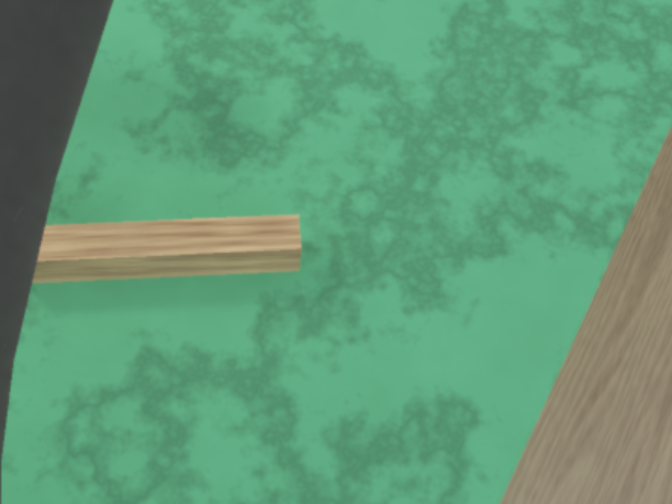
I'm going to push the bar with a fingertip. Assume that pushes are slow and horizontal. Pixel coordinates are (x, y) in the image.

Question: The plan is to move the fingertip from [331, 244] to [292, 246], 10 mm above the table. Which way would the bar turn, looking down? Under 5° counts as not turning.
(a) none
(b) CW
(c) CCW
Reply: a
